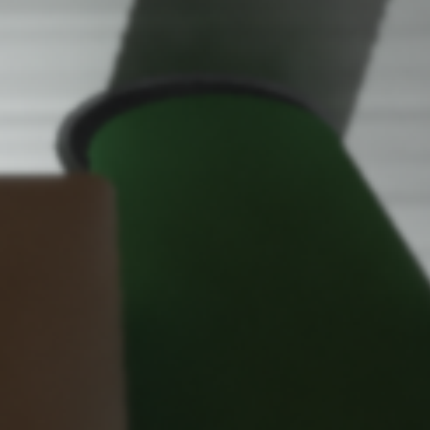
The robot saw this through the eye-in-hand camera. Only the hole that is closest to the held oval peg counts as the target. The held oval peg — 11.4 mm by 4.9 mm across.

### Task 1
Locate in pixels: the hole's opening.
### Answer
[198, 143]
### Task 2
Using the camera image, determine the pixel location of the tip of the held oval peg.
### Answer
[216, 150]
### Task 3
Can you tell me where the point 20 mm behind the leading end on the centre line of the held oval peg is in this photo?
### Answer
[265, 283]
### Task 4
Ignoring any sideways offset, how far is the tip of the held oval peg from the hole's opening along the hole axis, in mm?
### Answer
0.5 mm
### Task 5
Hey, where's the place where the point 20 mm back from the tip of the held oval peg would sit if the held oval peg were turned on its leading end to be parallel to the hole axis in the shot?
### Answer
[255, 349]
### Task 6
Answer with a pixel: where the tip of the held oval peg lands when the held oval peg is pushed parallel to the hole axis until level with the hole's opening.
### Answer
[215, 146]
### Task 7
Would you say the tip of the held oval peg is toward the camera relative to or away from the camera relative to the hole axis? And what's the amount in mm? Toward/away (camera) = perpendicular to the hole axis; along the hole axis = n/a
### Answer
Away, 0.3 mm
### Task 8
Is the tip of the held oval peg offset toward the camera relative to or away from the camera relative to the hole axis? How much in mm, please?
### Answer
Away, 0.3 mm
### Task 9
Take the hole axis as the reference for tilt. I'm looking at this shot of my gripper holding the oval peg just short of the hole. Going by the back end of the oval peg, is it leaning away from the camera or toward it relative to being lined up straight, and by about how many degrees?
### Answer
Toward the camera, 6°
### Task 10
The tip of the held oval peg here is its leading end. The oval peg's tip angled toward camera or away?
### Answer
away
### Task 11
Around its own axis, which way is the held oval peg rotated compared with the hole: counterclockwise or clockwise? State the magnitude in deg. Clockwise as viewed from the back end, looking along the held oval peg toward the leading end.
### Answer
0°
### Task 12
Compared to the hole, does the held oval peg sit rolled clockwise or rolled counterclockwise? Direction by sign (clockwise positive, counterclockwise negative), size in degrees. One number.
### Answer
0
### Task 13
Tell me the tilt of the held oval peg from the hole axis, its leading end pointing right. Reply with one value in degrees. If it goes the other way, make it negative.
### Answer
-2
